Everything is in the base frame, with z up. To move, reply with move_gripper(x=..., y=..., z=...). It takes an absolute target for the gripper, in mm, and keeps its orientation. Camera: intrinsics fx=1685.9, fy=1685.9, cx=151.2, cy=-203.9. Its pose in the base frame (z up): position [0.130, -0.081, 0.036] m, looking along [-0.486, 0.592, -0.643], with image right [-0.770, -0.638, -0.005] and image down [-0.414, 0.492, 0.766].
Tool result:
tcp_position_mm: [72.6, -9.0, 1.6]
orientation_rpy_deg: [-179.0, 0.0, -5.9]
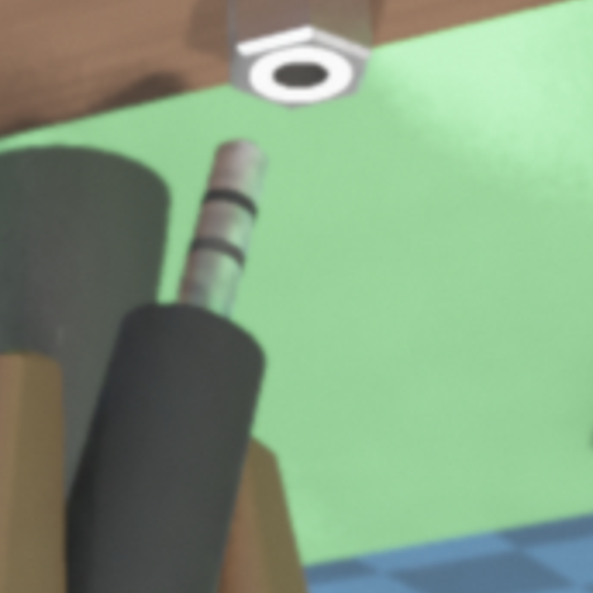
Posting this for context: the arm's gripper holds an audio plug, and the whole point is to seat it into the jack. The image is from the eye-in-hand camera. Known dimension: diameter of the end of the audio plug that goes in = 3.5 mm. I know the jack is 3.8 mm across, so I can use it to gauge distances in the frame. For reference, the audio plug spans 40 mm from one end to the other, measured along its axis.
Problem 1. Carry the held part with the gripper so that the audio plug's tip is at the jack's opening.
move_gripper(x=72.2, y=-14.0, z=-1.8)
